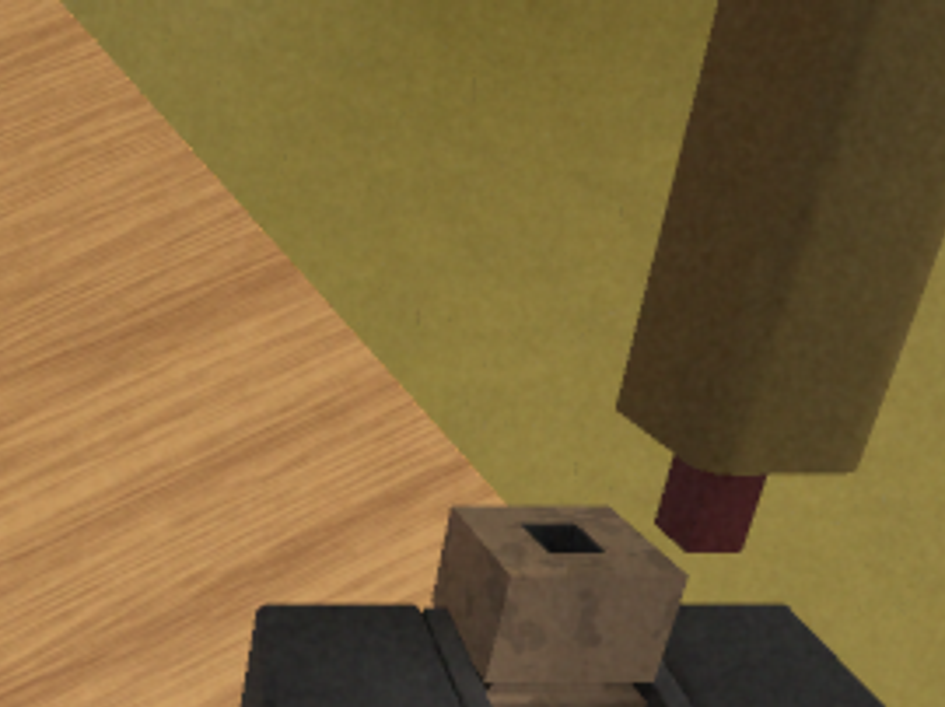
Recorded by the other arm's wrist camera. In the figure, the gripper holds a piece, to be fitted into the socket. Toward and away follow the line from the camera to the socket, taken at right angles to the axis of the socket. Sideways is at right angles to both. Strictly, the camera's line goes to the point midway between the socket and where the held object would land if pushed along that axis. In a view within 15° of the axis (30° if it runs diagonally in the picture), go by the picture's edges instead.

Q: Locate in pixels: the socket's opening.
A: [562, 538]
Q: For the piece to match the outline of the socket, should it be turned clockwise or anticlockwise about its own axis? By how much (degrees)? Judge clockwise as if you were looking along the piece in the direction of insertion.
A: 1° anticlockwise
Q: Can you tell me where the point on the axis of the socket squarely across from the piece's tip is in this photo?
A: [574, 494]
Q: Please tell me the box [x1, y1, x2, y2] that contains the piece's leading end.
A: [653, 524, 741, 554]
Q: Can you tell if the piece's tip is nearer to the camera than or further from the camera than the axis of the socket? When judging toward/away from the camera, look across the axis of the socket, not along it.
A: Nearer
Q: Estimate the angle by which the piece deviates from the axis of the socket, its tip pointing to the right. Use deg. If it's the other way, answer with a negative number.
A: 1
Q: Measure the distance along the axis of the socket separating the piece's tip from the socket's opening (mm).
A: 2.5
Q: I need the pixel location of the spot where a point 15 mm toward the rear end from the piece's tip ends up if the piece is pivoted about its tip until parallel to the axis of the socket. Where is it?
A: [806, 205]
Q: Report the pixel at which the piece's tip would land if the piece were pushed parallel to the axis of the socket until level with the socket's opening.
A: [681, 585]
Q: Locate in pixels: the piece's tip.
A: [696, 539]
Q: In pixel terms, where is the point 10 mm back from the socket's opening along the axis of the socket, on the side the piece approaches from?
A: [612, 349]
